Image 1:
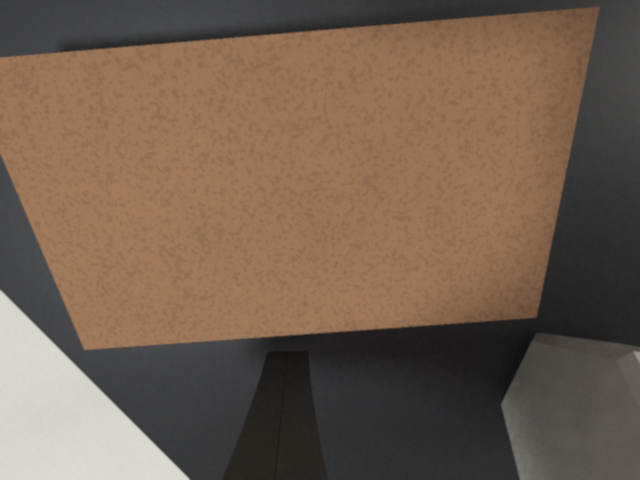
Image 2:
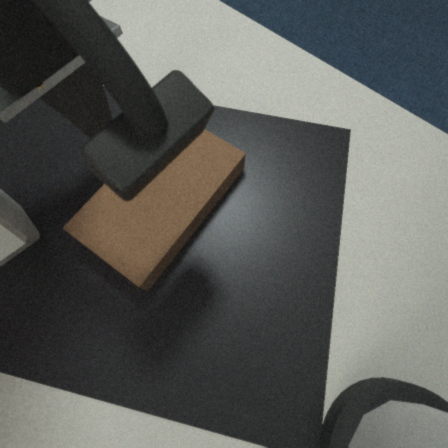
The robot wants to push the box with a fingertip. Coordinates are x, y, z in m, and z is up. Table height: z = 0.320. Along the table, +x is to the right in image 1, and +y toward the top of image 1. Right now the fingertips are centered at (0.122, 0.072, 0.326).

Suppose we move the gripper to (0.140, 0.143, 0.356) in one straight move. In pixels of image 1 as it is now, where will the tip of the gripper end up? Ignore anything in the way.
(365, 160)

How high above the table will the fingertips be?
0.036 m

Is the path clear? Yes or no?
No

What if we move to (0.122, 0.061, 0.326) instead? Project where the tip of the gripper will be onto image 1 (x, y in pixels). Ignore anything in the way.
(289, 379)
